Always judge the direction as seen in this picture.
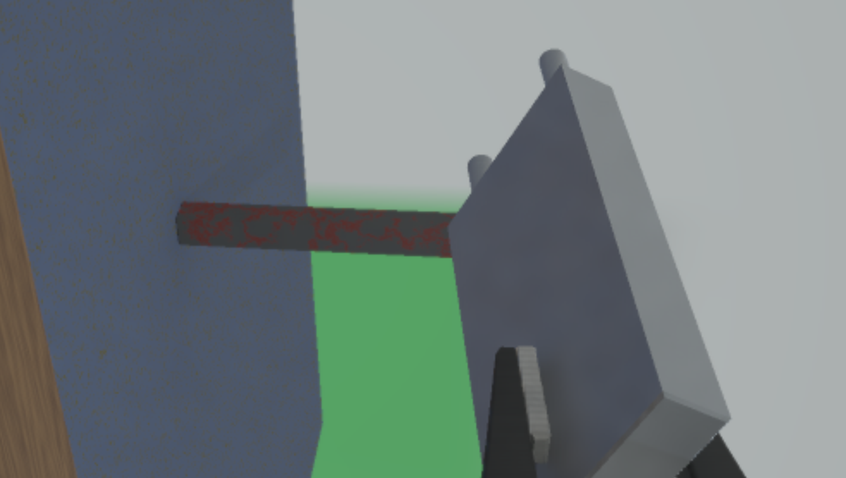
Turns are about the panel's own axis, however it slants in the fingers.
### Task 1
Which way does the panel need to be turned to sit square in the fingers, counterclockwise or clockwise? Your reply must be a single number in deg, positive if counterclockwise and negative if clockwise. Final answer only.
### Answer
+27

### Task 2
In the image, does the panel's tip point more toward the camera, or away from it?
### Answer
away
